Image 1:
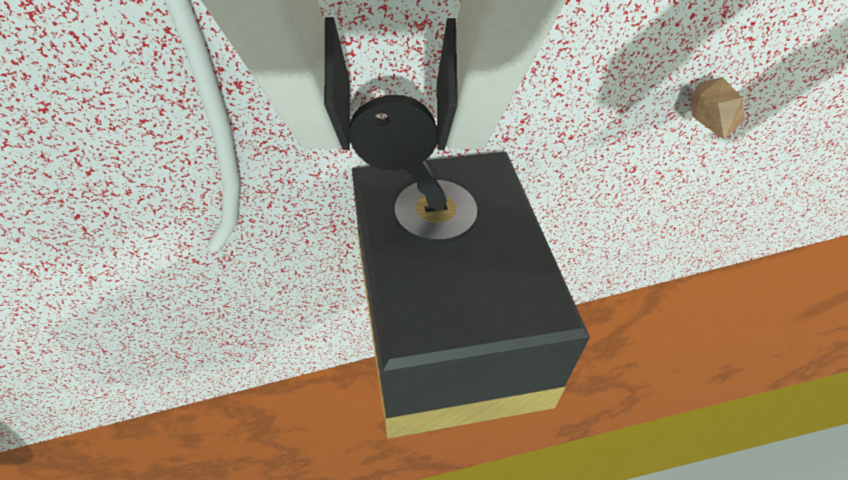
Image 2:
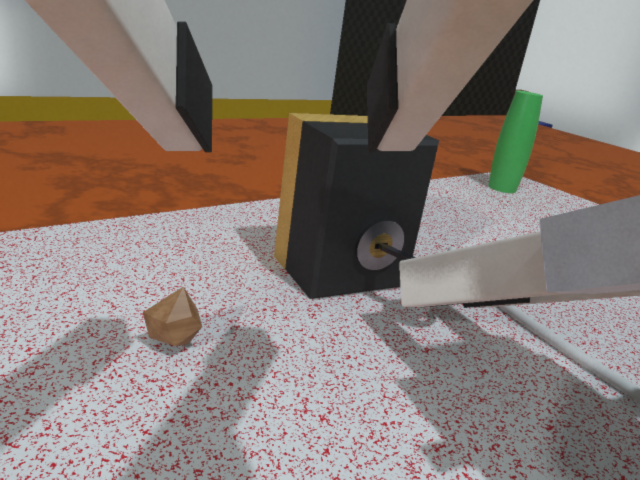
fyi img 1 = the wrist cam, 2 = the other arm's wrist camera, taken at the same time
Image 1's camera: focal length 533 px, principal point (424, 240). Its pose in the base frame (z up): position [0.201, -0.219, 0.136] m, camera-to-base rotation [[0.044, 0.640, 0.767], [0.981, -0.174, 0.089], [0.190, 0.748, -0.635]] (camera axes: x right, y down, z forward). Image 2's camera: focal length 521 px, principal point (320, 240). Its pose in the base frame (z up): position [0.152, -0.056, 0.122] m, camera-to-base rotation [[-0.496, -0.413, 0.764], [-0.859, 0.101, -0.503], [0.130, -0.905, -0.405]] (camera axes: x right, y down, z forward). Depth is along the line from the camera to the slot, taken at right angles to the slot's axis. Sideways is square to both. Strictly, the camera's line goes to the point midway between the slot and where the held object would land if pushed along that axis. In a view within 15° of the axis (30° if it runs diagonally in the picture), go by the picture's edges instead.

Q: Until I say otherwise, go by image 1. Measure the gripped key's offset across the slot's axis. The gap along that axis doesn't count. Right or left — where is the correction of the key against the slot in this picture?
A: Left
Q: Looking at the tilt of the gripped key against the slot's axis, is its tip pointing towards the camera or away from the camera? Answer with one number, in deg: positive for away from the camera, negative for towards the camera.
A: 6
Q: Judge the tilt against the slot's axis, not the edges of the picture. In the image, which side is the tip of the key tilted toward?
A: Right
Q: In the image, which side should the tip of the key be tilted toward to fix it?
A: Left
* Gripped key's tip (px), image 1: (440, 207)
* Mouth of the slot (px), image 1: (435, 207)
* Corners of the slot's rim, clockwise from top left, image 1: (423, 206), (446, 203), (448, 209), (425, 212)
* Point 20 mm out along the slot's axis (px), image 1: (439, 157)
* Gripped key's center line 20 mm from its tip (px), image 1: (413, 164)
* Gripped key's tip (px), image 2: (379, 245)
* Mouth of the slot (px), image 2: (381, 245)
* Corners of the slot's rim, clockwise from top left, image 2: (375, 243), (388, 242), (386, 247), (374, 249)
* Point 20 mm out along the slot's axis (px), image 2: (405, 265)
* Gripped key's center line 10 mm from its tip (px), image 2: (398, 253)
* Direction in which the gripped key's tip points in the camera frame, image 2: [-0.77, -0.36, 0.52]
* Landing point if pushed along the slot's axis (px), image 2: (379, 244)
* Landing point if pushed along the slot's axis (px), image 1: (440, 209)
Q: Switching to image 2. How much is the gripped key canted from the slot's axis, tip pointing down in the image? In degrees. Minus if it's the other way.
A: 14
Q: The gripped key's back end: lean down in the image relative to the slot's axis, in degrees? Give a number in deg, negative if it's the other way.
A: -14
